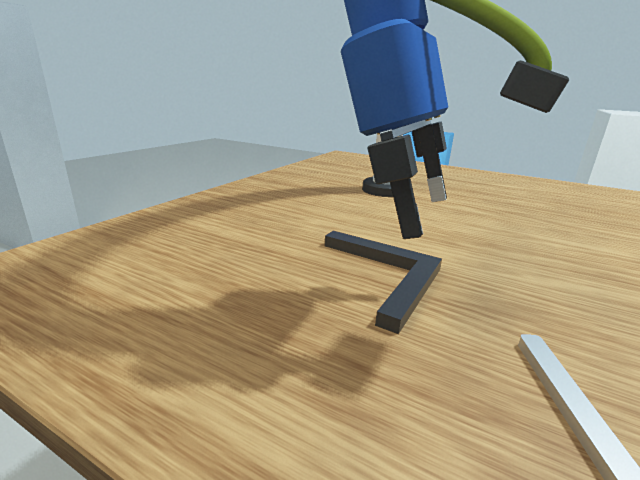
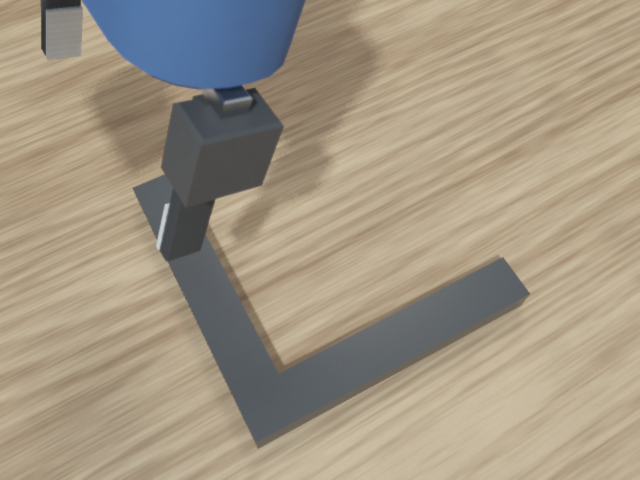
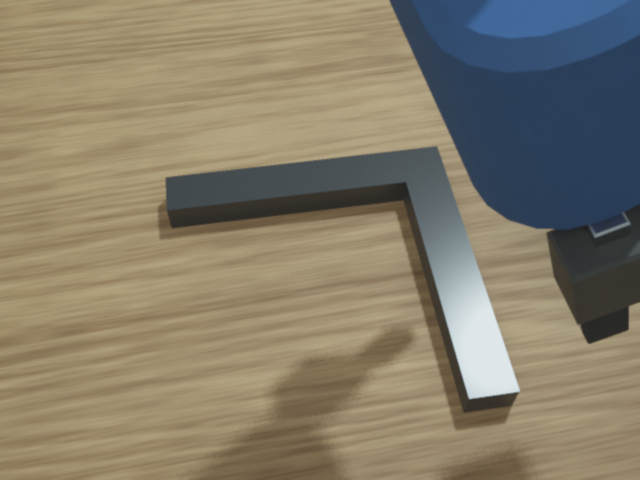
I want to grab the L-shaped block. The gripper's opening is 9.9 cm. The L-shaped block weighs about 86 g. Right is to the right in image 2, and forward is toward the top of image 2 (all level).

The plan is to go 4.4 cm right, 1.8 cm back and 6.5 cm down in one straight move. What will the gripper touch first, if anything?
Nothing
